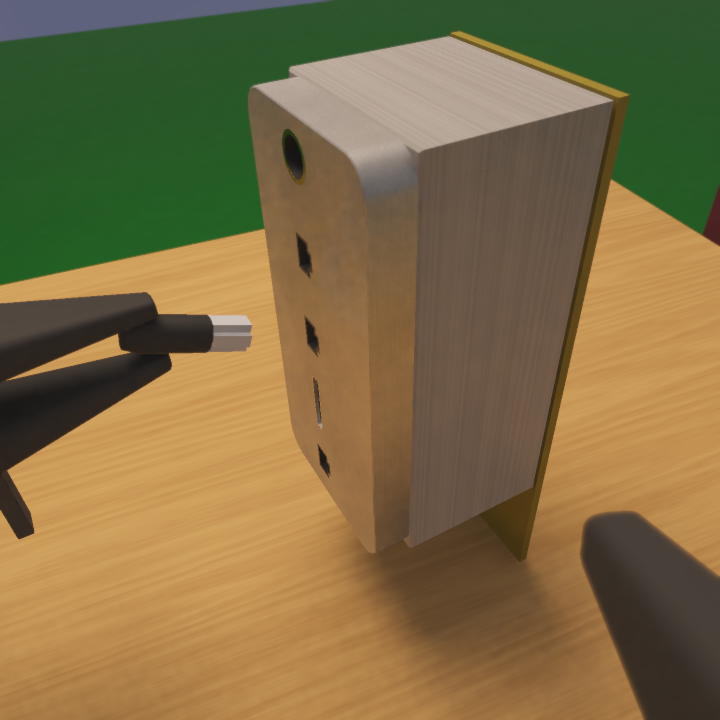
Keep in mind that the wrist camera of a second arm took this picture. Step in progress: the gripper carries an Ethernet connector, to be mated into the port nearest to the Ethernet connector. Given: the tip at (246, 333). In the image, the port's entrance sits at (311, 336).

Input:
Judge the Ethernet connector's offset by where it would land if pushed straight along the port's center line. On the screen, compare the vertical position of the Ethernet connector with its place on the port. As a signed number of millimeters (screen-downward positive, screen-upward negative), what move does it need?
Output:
+8.9 mm
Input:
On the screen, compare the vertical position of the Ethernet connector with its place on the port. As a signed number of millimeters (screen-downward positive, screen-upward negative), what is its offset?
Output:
-8.9 mm
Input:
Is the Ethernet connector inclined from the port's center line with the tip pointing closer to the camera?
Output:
no
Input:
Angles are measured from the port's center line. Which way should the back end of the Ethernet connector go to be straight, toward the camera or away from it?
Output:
Away from the camera, by 12.1°.
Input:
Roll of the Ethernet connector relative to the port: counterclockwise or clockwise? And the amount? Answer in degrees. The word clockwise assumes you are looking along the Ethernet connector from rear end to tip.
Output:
0.0 deg
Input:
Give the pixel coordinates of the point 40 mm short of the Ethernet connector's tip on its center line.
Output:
(136, 333)
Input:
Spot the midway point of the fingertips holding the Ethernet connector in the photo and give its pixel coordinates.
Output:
(161, 331)
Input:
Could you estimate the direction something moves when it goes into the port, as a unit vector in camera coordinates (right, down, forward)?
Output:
[0.88, -0.33, 0.35]
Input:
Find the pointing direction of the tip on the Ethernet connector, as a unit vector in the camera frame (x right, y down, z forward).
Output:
[0.84, -0.02, 0.54]
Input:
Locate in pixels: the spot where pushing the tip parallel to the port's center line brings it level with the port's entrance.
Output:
(303, 314)
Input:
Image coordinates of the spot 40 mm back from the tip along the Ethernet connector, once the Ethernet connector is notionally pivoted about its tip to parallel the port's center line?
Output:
(139, 369)
